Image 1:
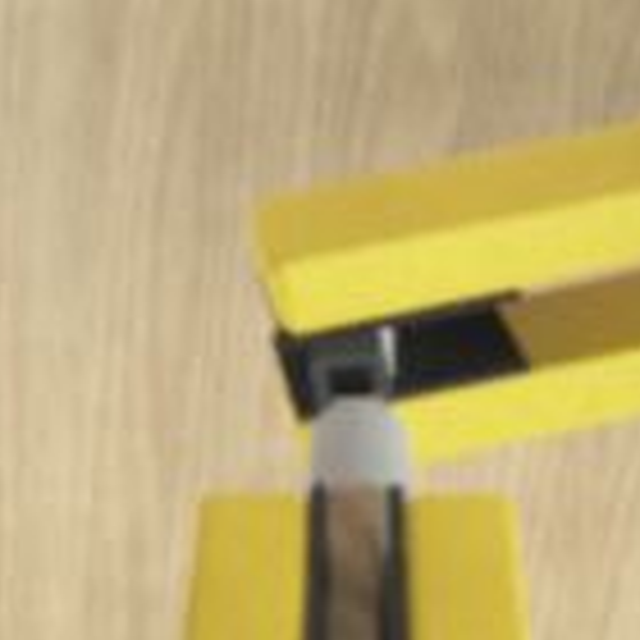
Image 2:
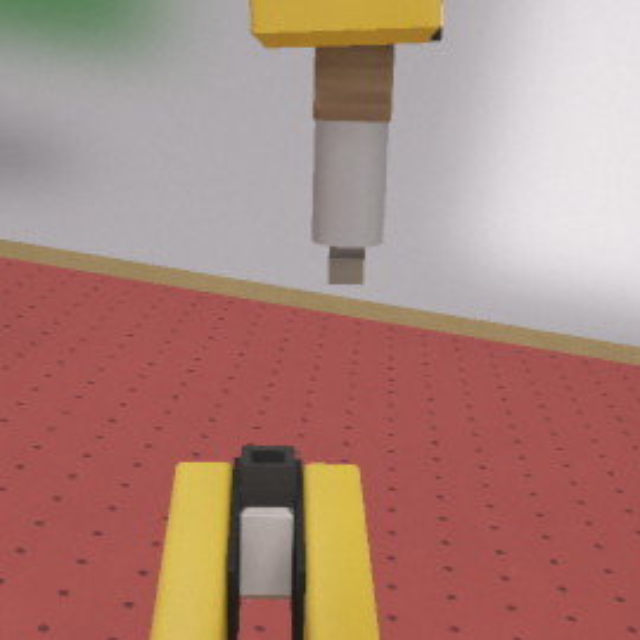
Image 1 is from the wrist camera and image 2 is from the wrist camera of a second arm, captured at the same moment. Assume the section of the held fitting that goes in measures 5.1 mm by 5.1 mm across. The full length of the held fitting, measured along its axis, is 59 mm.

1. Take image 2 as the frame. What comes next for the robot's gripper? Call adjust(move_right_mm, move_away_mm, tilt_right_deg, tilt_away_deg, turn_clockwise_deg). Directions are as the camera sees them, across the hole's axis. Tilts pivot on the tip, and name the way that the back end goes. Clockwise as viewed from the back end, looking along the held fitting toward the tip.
adjust(-11.1, 2.8, 0, 0, -4)
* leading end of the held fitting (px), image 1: (361, 418)
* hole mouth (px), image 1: (350, 387)
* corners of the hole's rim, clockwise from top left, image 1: (324, 370), (369, 364), (376, 404), (331, 410)
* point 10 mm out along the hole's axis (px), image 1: (349, 427)
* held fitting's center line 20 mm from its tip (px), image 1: (359, 518)
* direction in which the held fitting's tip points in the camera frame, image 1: [-0.03, -0.42, 0.90]
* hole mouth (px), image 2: (267, 455)
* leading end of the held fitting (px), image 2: (345, 280)
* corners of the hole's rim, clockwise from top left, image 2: (251, 449), (284, 449), (285, 462), (250, 462)
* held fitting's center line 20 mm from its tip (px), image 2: (351, 141)
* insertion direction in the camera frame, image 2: [-0.02, 0.95, 0.32]
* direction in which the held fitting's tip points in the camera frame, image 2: [-0.02, 0.95, 0.32]
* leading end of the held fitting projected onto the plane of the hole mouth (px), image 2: (338, 464)
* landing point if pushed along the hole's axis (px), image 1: (363, 299)
